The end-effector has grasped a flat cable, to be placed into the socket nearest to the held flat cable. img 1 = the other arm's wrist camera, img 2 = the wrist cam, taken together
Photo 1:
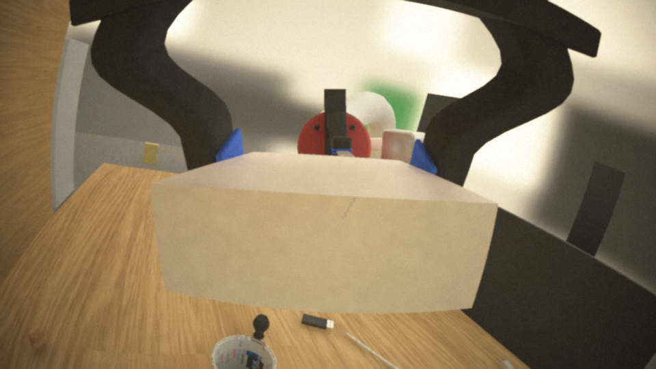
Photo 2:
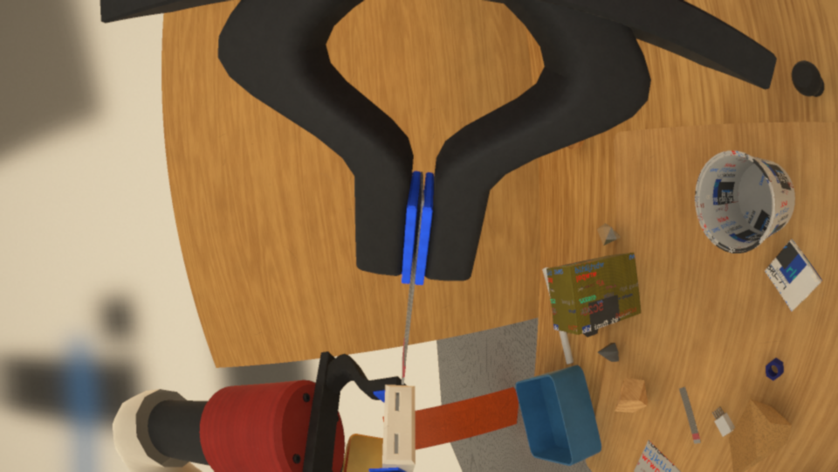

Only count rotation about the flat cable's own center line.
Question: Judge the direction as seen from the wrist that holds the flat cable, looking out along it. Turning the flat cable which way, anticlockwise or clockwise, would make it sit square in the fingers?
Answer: clockwise
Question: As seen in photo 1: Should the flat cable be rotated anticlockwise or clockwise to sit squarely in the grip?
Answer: anticlockwise
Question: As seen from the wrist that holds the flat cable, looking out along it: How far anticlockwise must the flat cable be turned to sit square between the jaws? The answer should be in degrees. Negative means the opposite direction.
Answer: -4
